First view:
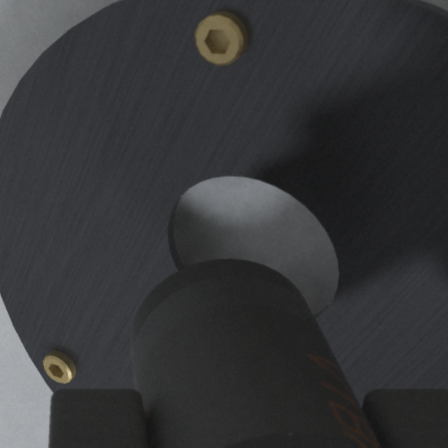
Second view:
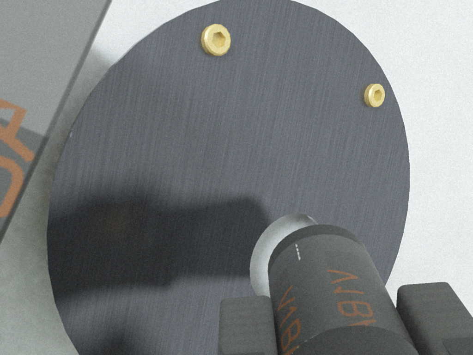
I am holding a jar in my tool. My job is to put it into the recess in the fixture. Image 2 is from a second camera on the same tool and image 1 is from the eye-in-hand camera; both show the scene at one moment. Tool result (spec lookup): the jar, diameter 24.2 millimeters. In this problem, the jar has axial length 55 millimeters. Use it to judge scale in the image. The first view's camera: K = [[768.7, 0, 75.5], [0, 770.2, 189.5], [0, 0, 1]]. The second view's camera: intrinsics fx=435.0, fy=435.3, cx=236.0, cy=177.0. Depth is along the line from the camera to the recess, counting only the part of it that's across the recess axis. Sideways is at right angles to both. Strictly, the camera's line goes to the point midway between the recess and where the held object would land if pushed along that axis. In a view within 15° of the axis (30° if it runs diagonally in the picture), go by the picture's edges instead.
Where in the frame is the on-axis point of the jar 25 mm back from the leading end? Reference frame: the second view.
(339, 340)

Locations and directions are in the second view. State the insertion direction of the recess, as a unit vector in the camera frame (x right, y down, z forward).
[-0.52, -0.16, 0.84]

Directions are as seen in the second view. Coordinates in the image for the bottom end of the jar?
(317, 263)

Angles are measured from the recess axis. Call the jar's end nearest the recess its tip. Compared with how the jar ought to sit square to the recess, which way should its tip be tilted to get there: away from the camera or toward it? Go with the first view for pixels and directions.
Toward it

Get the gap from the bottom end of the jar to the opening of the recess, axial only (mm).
12.5 mm

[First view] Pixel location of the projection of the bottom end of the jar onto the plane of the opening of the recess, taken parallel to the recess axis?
(253, 280)

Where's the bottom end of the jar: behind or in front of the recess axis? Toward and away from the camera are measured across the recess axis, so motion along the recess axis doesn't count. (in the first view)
behind

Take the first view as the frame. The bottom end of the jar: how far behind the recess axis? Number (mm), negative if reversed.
3.2

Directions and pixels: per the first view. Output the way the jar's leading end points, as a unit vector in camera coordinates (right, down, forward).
[0.00, -0.40, 0.92]

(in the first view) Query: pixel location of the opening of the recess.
(248, 256)

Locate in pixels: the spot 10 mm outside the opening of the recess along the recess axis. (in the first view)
(220, 294)

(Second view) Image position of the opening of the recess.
(290, 260)

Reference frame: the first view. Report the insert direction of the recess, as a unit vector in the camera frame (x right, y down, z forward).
[0.54, -0.46, 0.71]

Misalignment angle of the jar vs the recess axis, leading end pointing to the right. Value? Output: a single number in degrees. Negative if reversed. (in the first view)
-26

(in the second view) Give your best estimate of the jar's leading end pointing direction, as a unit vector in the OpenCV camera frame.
[0.00, -0.40, 0.92]

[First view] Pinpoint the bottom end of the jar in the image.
(218, 329)

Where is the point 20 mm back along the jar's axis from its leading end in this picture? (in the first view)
(249, 431)

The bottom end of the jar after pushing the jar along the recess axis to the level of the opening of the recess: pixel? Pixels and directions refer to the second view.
(285, 248)

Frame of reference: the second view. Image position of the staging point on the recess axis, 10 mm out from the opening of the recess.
(315, 273)
